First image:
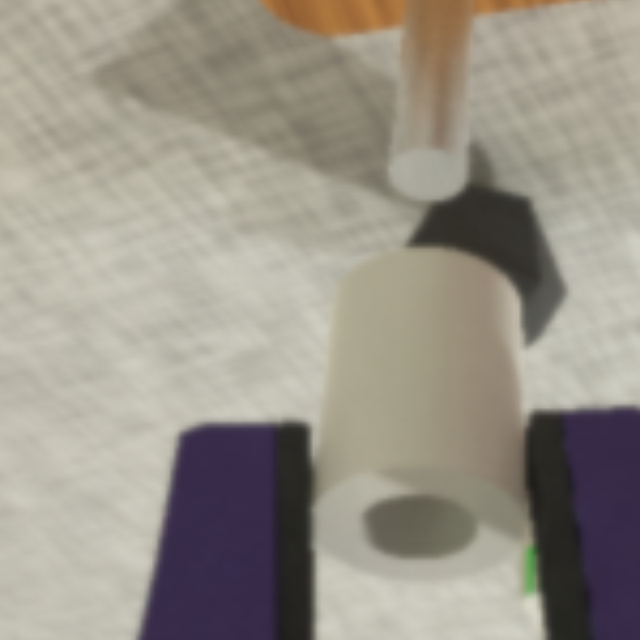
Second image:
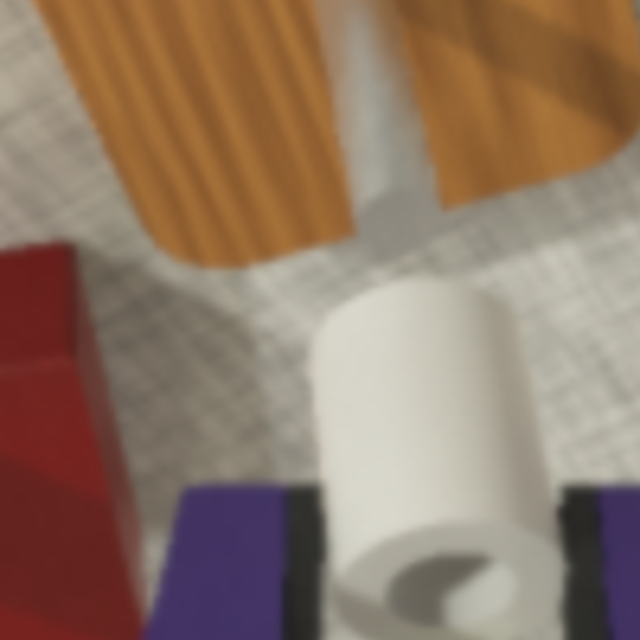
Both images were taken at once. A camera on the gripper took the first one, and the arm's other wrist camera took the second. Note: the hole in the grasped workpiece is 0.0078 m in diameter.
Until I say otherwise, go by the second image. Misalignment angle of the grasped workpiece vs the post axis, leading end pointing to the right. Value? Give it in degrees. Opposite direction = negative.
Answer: 3

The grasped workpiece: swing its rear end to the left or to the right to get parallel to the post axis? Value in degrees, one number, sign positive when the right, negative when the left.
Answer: 3

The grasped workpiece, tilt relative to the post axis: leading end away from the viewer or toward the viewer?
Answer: toward

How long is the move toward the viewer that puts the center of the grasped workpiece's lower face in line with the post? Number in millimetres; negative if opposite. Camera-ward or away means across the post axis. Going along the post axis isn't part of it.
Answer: -0.5

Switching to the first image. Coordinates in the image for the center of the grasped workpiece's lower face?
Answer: (425, 310)

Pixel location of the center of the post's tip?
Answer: (427, 175)

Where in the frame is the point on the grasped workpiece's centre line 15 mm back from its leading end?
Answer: (419, 480)

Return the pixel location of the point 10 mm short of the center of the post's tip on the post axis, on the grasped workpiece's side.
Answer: (420, 275)

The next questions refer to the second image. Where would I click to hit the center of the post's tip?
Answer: (400, 222)

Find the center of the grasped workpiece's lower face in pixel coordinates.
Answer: (417, 348)

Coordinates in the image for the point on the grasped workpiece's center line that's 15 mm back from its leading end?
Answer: (443, 539)

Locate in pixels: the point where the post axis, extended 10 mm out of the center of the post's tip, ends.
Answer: (420, 321)

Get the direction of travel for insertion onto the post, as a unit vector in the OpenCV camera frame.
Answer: [-0.13, -0.77, 0.63]

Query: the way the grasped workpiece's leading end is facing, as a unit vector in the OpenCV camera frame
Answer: [-0.09, -0.82, 0.57]

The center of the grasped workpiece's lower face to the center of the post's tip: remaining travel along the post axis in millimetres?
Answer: 12.9 mm

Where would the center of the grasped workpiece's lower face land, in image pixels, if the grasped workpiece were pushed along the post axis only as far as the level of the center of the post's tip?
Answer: (391, 218)

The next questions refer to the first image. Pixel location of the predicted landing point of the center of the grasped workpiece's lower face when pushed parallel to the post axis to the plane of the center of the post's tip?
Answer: (435, 179)
